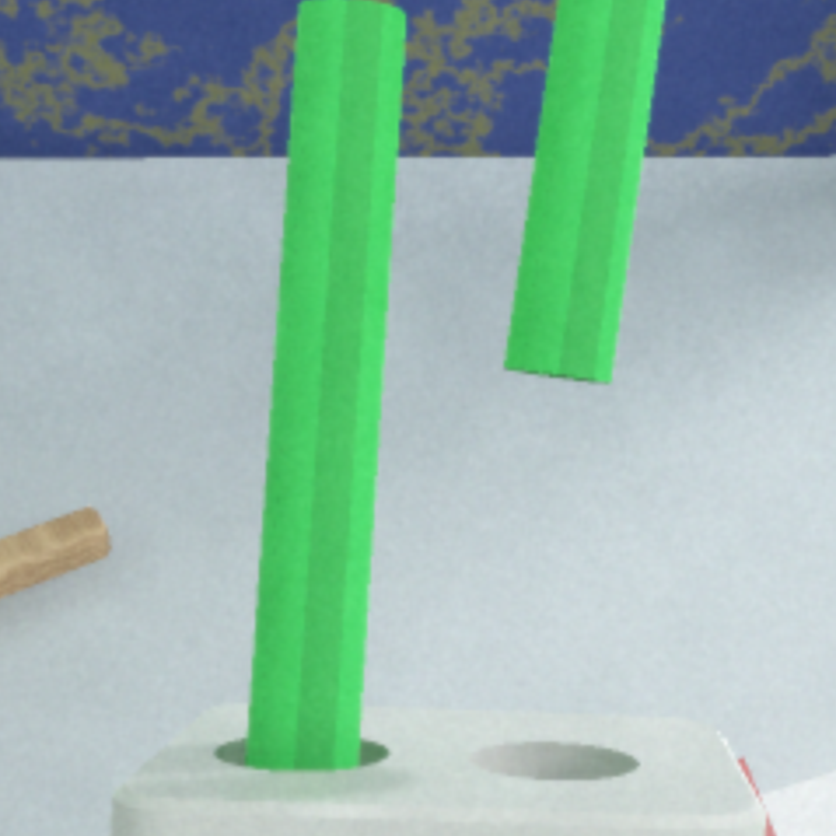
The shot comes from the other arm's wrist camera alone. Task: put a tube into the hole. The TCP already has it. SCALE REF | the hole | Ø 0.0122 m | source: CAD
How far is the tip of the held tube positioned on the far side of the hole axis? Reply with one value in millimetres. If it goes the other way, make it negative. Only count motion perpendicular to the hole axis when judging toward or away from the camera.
-1.4
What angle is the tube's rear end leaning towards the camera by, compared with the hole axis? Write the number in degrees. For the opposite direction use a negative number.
-1
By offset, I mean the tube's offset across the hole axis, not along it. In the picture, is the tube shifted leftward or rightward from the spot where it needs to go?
It's shifted leftward.
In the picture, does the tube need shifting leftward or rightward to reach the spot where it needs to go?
It needs shifting rightward.
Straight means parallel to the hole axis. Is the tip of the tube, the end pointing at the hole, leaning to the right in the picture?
No
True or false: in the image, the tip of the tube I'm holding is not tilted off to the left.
False
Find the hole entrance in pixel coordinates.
x=554, y=760
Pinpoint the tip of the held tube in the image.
x=557, y=376
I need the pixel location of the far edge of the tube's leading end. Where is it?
x=557, y=378
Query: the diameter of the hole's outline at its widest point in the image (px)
170
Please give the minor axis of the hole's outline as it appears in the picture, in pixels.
38
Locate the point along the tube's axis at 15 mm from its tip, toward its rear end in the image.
x=586, y=173
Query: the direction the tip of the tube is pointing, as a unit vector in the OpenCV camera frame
[-0.14, 0.98, -0.11]
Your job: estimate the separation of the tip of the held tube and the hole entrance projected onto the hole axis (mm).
27.4
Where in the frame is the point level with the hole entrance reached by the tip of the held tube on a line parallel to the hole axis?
x=536, y=764
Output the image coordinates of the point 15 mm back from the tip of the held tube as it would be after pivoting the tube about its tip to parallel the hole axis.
x=568, y=170
